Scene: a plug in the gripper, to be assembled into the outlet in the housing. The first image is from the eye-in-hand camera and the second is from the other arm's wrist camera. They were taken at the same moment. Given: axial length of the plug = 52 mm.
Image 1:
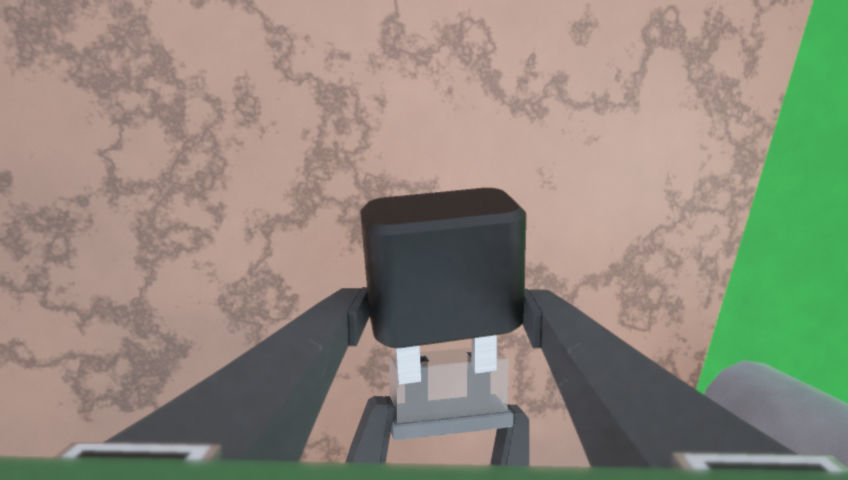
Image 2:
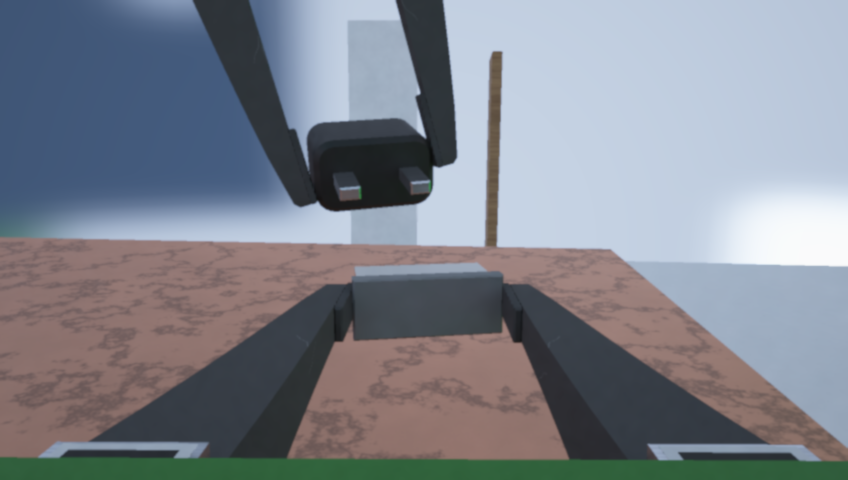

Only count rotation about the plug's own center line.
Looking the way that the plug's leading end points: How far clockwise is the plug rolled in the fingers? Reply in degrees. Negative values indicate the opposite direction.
-12.3
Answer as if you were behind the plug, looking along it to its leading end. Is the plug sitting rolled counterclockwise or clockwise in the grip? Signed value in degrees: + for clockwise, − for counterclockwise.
-12.3
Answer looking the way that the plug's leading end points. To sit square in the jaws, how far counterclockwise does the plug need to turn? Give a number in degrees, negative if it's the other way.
-12.3
